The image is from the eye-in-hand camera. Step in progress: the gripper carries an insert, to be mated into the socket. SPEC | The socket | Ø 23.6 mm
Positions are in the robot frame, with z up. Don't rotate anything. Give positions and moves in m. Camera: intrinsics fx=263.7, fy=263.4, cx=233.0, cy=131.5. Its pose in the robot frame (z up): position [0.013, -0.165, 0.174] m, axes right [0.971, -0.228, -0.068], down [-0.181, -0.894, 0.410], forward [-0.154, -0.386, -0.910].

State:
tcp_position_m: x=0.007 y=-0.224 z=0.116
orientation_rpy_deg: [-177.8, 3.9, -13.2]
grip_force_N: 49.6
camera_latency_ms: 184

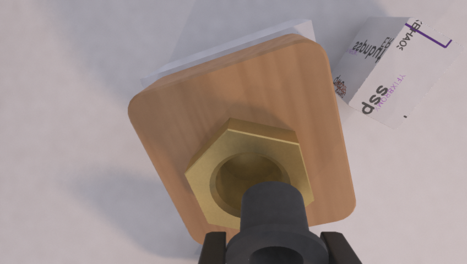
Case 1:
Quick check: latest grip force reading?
49.6 N
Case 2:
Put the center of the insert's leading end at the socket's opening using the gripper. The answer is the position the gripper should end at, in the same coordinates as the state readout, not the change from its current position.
x=0.001 y=-0.219 z=0.113
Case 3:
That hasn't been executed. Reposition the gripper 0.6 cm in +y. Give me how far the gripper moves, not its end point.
x=0.000 y=0.006 z=0.000
